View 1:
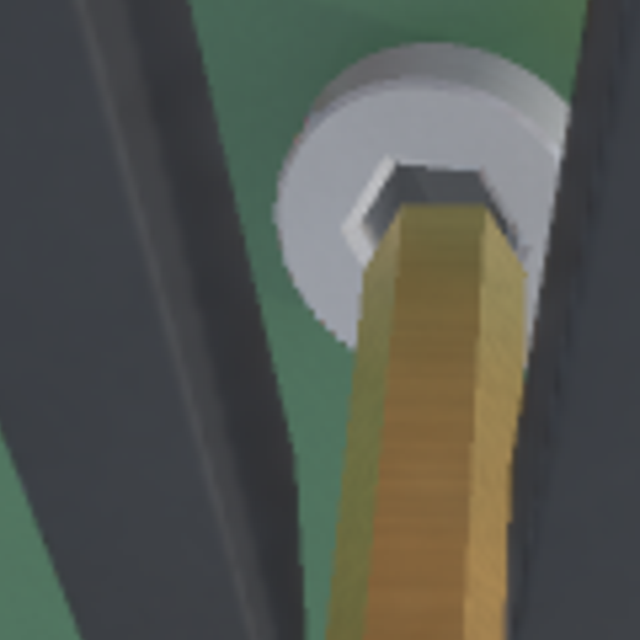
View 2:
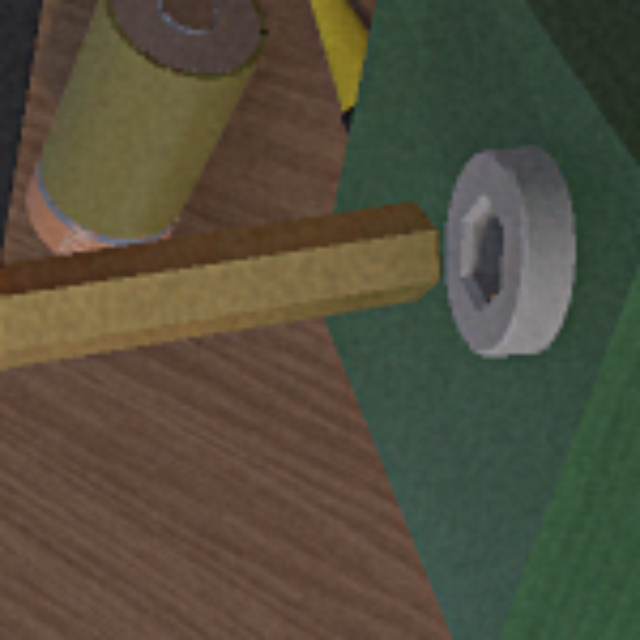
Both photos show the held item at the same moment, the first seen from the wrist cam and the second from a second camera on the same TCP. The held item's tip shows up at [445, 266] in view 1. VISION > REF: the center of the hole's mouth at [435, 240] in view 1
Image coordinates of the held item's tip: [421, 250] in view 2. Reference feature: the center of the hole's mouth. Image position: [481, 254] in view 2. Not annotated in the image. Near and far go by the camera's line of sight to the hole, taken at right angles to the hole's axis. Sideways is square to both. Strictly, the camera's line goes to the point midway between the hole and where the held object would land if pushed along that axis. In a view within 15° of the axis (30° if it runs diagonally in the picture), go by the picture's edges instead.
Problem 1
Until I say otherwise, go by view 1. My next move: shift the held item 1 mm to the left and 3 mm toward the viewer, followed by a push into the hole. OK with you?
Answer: Not yet. That move goes the wrong way. Tilt the held item's tail end 9° to the left and 4° away from the viewer, pivoting on its leading end. Shift the held item 1 mm to the left and 3 mm away from the viewer. Then slide it straight in.
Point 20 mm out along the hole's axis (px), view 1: [357, 425]
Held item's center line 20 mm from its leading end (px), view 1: [432, 463]
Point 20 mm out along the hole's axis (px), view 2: [272, 264]
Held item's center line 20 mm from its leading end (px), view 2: [217, 282]
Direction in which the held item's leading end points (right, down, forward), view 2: [0.96, -0.18, 0.22]
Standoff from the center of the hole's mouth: 7 mm
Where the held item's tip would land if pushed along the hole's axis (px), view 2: [494, 246]
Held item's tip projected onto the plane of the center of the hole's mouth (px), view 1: [470, 206]
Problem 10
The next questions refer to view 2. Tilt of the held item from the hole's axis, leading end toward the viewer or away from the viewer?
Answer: Away
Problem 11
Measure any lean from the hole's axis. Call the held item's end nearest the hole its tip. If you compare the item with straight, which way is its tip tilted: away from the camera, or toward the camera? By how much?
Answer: Away from the camera, 8 degrees
